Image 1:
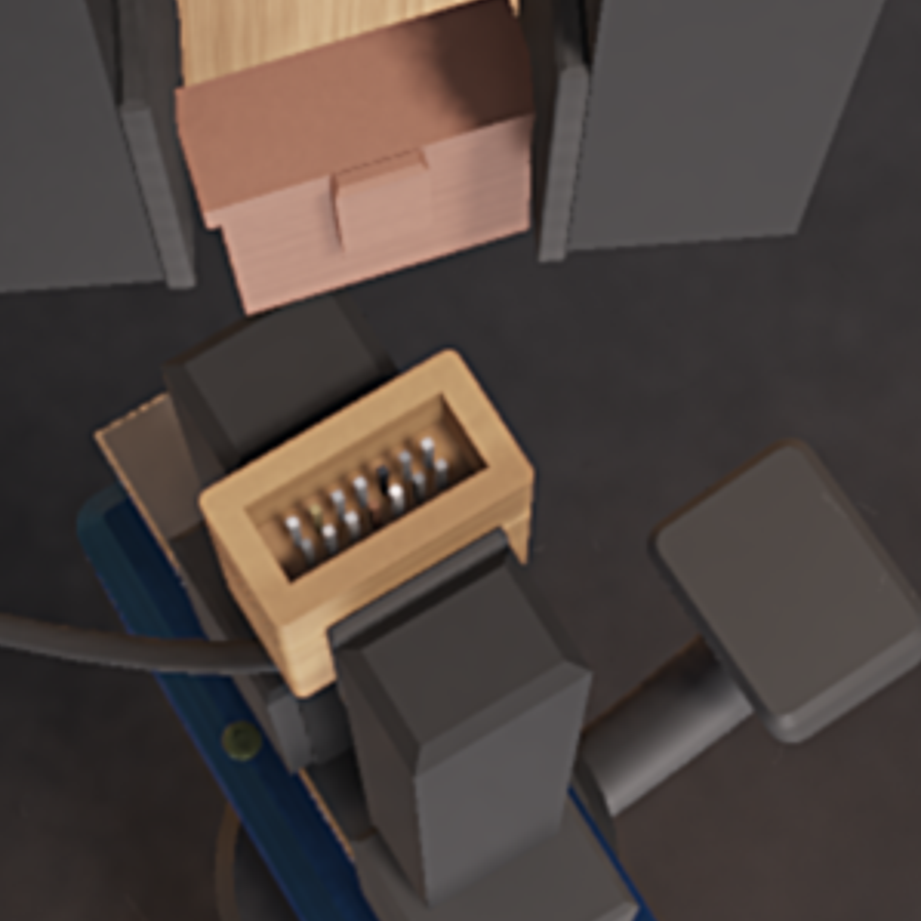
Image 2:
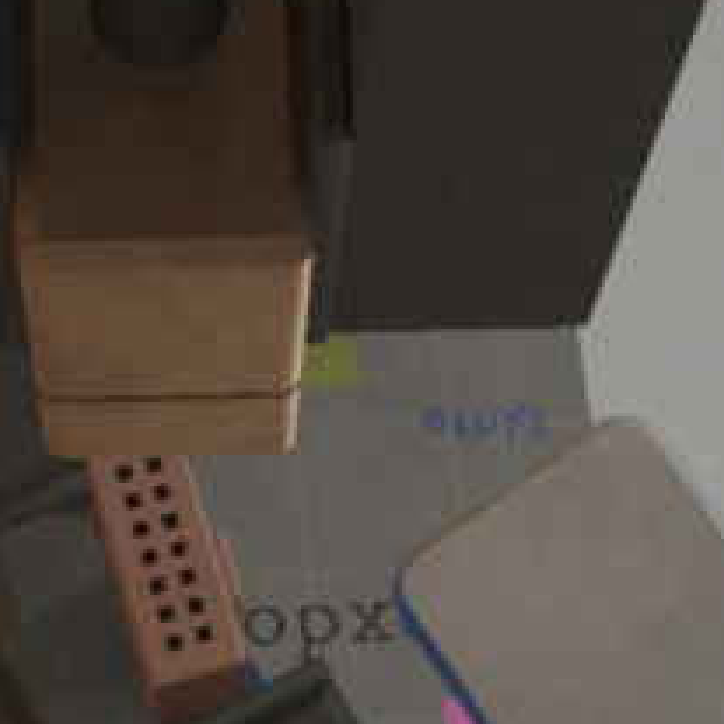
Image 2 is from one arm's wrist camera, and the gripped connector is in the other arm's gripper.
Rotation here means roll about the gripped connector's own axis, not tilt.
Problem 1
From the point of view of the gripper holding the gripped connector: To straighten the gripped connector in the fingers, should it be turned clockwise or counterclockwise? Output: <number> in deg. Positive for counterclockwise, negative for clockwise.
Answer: -13
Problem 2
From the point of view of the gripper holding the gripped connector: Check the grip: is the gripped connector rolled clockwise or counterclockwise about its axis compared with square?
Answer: Counterclockwise
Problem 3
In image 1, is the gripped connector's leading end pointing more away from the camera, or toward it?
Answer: Away
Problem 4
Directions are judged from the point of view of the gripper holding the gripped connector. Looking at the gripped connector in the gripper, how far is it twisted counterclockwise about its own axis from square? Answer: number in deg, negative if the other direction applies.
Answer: 13
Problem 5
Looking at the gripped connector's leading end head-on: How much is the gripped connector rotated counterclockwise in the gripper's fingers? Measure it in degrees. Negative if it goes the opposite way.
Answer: -13
